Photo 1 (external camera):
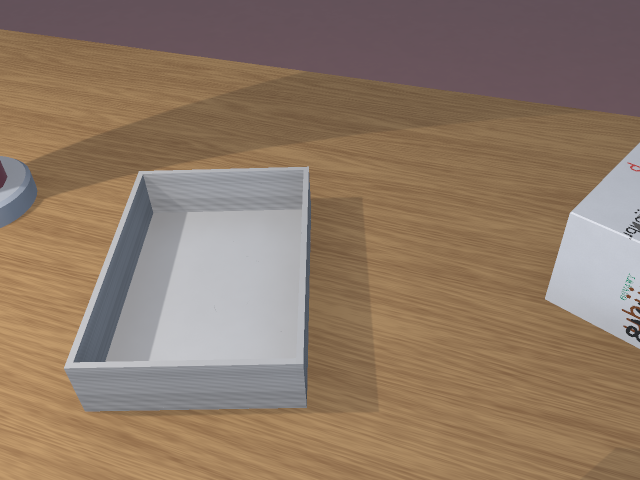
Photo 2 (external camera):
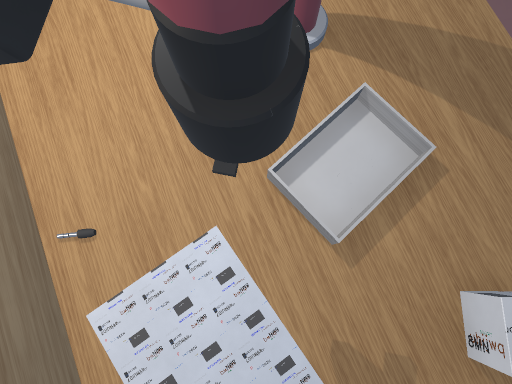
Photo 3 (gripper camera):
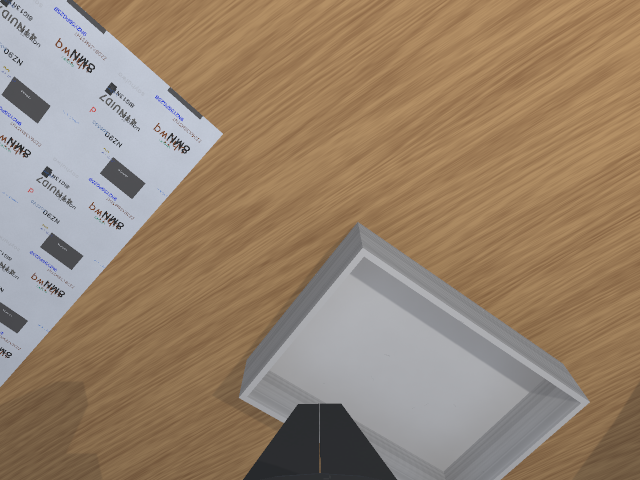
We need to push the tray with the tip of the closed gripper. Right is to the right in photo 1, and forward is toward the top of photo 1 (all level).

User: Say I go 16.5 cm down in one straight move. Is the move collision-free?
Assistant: Yes.
